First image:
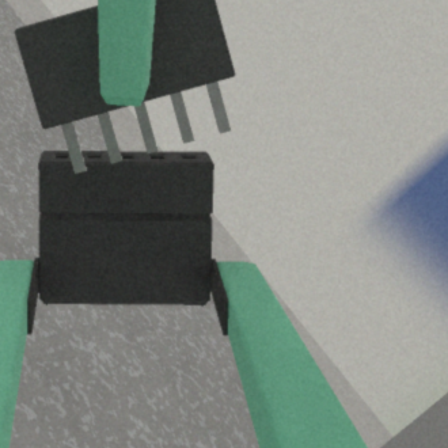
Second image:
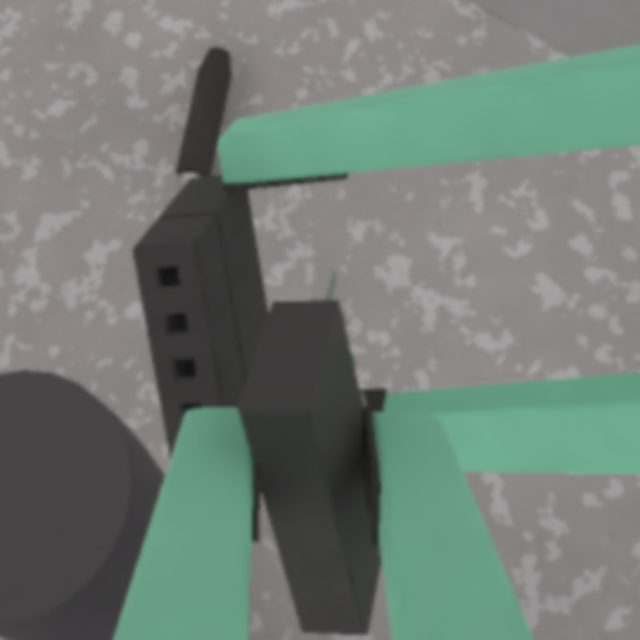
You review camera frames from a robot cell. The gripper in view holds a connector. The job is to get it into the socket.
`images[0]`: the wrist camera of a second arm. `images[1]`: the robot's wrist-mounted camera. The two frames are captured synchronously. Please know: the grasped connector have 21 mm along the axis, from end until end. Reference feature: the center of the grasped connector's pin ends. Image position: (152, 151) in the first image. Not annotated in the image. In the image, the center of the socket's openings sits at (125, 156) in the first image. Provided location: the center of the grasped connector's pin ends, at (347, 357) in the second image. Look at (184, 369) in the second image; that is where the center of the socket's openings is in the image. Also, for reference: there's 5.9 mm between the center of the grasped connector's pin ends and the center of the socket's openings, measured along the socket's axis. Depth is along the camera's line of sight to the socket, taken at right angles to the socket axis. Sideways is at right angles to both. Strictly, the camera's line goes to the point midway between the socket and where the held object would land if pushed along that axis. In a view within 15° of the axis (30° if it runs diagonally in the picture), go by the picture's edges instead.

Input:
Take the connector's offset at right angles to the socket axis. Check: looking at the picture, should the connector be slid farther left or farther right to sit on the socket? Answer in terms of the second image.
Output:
Farther left
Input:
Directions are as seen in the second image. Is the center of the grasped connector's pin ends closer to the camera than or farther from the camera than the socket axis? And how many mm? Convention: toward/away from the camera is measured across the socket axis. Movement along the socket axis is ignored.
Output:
12.5 mm closer
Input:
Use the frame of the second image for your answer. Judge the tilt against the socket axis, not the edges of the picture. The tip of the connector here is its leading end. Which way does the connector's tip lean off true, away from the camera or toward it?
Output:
Toward
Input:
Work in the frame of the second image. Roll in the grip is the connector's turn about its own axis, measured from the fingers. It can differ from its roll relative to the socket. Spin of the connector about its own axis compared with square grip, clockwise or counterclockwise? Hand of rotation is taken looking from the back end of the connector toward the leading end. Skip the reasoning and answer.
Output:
Counterclockwise
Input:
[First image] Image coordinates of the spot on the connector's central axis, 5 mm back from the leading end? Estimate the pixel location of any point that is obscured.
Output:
(142, 116)
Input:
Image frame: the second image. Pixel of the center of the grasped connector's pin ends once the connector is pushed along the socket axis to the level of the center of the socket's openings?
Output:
(356, 332)
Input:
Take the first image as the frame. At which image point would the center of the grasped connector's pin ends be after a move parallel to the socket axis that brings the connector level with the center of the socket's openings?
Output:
(151, 193)
